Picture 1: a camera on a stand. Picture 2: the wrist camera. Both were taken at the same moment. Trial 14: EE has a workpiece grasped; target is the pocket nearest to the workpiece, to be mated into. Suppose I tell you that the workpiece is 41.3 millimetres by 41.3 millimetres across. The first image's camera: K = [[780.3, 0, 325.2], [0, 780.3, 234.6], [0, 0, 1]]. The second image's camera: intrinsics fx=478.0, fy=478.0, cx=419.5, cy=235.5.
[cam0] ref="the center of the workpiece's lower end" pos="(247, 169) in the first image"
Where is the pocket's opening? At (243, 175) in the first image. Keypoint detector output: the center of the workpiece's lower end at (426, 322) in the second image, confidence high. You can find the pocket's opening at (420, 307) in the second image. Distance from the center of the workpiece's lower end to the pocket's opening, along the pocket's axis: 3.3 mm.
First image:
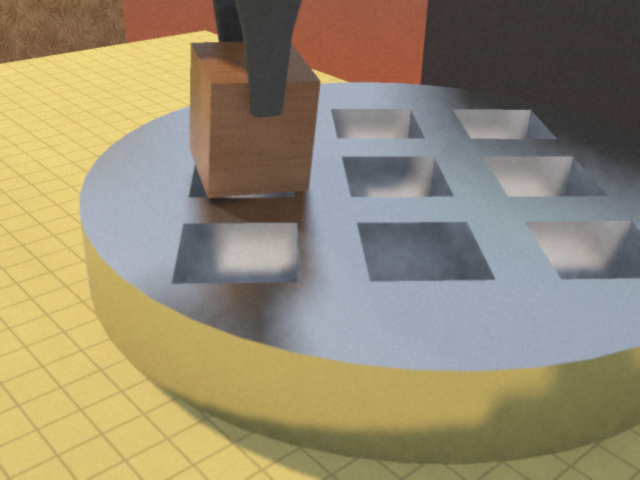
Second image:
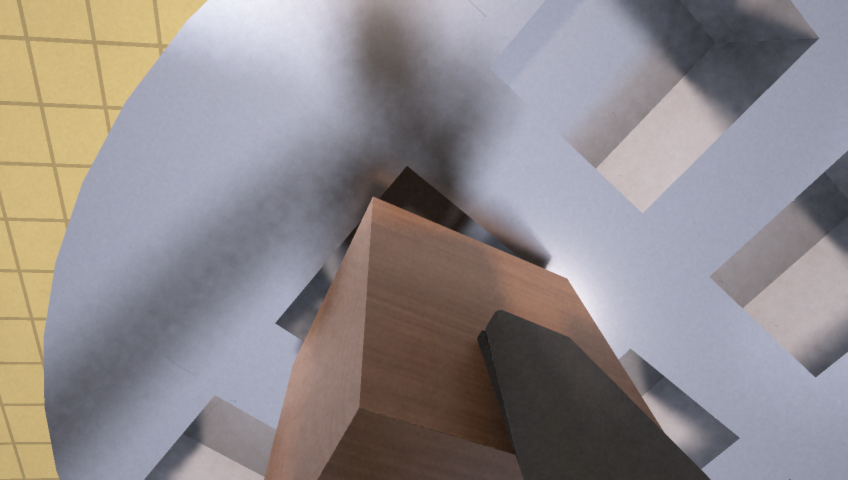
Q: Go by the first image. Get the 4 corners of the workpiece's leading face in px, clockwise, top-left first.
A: (189, 148), (281, 144), (308, 190), (208, 198)

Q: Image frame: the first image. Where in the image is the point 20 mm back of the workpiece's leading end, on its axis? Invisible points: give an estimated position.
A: (249, 125)

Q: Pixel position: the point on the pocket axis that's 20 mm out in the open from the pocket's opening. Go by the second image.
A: (428, 366)

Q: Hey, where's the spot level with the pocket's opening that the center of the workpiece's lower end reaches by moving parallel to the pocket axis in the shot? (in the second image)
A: (424, 314)

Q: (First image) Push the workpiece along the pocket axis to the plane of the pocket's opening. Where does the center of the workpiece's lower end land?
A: (247, 176)

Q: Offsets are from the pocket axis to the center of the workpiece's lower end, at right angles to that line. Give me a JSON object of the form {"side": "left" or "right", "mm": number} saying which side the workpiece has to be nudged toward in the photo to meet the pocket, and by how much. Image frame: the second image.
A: {"side": "left", "mm": 0.7}

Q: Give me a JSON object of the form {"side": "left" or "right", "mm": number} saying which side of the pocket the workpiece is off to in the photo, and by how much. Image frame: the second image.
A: {"side": "right", "mm": 0.7}

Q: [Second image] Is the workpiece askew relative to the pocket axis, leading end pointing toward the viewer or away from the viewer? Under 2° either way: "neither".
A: toward

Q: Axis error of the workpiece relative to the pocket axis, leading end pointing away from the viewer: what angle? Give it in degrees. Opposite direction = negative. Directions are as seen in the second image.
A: -7

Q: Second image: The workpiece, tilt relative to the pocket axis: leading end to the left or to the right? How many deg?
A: right, 1°

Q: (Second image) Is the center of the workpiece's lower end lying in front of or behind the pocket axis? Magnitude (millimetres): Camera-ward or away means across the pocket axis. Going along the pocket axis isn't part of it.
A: behind, 1.7 mm

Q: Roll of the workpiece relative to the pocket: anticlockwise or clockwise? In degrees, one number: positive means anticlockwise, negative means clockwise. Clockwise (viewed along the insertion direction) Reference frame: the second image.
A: 15

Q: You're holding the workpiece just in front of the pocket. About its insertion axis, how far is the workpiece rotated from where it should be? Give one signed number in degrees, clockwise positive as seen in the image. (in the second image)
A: -15°

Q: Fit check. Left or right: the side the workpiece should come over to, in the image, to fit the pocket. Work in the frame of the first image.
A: Left

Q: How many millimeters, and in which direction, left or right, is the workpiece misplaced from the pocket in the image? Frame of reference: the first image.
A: 1.8 mm, right
